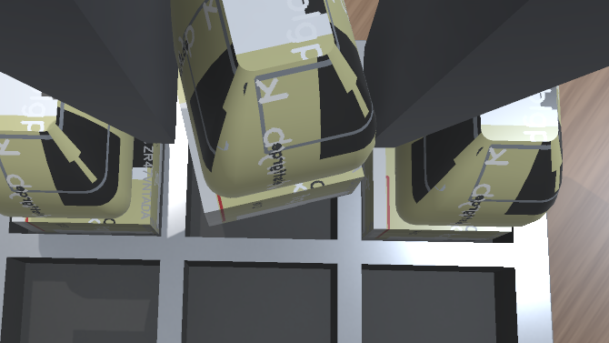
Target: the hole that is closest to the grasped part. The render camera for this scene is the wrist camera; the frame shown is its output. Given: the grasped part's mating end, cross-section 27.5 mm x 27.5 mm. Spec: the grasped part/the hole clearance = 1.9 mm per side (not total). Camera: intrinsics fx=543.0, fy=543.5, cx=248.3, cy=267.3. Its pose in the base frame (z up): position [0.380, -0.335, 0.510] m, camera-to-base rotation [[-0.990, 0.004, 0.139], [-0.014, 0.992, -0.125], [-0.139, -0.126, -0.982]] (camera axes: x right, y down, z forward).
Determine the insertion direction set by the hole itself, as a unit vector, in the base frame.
[0.14, 0.00, -0.99]
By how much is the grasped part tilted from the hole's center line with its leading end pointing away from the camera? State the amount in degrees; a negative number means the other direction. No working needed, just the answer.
0
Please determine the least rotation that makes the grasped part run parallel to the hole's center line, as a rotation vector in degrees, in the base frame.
[0, 0, 0]
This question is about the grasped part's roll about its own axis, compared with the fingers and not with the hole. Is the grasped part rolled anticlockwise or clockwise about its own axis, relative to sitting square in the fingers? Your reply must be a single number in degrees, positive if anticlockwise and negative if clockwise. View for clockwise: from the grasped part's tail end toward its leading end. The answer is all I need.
14
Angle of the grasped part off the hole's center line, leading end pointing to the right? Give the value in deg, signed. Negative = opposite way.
0
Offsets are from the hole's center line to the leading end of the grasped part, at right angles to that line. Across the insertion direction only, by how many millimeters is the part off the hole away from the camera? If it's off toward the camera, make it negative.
+1.4 mm
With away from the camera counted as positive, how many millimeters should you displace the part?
-1.4 mm
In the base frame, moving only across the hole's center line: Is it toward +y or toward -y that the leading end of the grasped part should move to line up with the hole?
+y
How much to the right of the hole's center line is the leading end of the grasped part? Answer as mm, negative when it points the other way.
-0.2
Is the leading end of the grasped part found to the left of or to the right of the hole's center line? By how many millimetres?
left, 0.2 mm
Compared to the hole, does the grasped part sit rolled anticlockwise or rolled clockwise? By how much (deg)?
anticlockwise, 14°
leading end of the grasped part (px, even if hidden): (263,143)
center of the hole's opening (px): (262,164)
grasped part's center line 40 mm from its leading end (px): (272,26)
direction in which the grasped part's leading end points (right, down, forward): [0.00, 0.12, 0.99]
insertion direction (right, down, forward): [0.00, 0.12, 0.99]
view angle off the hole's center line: 18°
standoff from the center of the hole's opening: 8.3 mm
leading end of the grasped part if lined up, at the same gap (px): (263,150)
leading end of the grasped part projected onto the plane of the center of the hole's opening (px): (262,157)
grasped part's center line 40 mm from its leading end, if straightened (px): (273,26)
